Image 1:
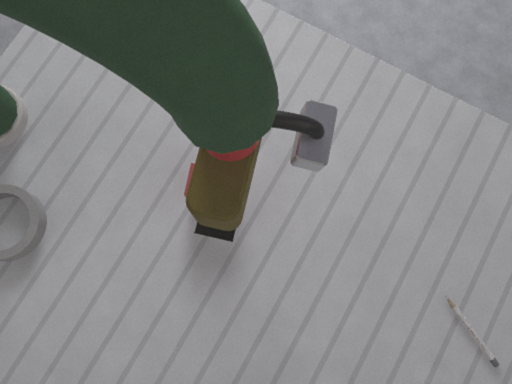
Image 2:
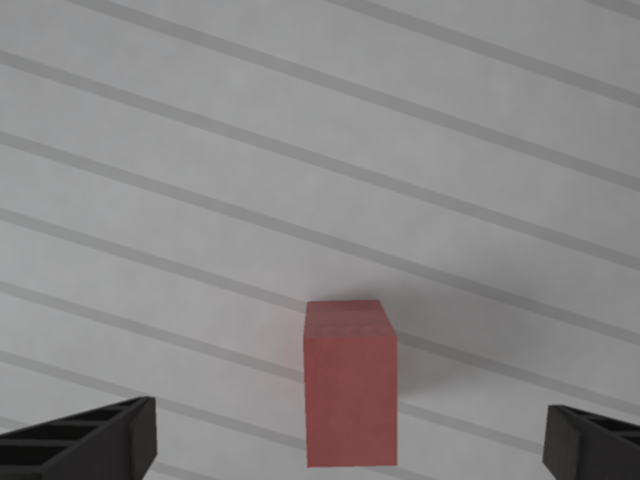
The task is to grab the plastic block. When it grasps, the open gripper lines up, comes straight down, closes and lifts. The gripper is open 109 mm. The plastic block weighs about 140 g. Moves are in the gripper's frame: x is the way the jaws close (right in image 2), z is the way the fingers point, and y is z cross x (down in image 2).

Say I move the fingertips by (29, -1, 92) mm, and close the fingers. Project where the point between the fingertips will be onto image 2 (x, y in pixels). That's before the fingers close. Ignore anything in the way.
(394, 319)

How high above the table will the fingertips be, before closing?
35 mm

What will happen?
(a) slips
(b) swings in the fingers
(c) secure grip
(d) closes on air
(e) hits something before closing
c

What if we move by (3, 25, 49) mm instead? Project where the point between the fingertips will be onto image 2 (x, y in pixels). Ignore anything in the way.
(346, 416)

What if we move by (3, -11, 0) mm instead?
(362, 391)
